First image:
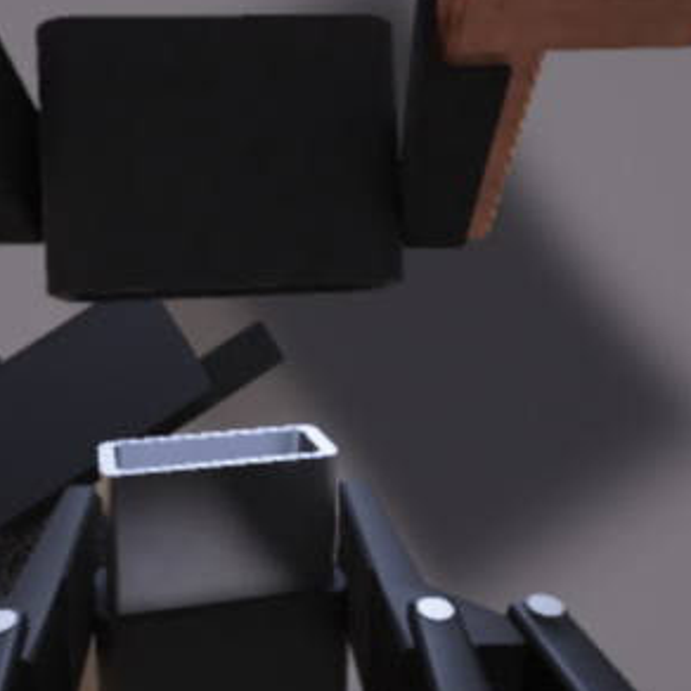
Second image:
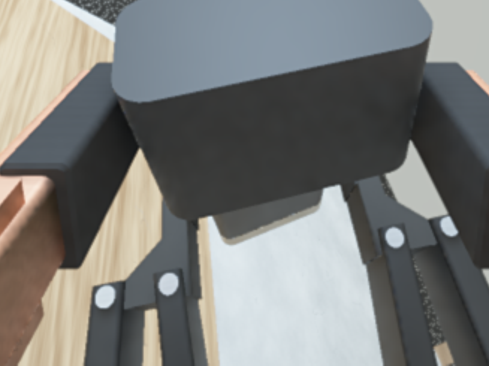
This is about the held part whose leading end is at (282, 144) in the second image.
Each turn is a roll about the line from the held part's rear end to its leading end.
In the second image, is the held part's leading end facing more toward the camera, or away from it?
Away
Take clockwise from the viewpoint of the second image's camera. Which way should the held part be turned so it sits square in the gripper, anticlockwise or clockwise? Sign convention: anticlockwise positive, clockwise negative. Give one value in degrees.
-12
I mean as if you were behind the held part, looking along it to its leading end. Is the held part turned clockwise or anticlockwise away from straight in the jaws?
Anticlockwise
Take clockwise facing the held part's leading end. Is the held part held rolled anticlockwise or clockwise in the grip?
Clockwise
